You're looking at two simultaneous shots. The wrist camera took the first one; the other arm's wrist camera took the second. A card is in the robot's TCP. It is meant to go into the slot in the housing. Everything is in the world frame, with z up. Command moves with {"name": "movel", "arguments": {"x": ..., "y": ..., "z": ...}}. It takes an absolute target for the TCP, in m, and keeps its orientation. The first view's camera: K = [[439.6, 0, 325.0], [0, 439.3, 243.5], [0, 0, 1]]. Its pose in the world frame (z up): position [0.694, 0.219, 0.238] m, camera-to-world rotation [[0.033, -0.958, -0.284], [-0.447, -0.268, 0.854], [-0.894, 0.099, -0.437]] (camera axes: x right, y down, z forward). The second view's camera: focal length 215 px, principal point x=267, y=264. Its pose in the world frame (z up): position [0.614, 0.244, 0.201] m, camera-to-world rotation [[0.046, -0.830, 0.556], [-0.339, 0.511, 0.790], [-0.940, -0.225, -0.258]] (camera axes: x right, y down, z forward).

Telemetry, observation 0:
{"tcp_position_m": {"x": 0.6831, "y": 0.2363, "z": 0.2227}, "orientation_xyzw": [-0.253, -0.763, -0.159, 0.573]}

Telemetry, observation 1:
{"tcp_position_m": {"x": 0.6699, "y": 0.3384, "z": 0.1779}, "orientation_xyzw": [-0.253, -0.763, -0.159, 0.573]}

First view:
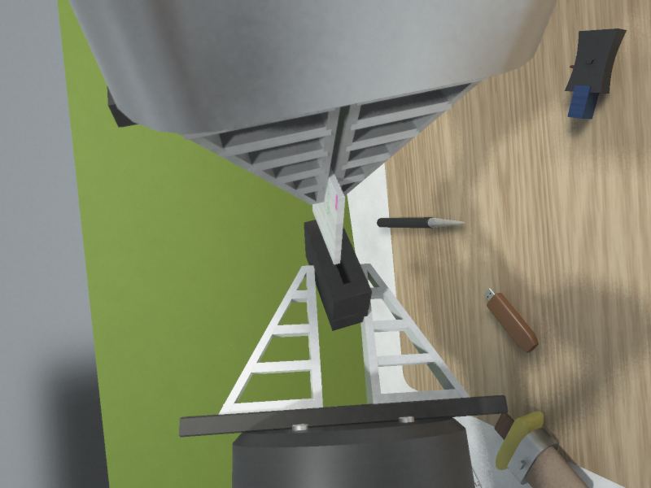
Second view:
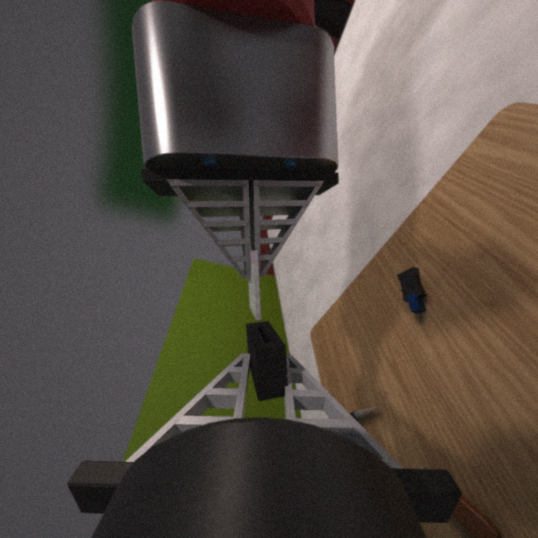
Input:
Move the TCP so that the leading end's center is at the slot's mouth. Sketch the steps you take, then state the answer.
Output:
Now at {"x": 0.6699, "y": 0.3384, "z": 0.1779}
Move by {"x": -0.0083, "y": 0.0033, "z": -0.0061}
x: 0.6699 - 0.0083 = 0.6616
y: 0.3384 + 0.0033 = 0.3417
z: 0.1779 - 0.0061 = 0.1718
=> {"name": "movel", "arguments": {"x": 0.6616, "y": 0.3417, "z": 0.1718}}
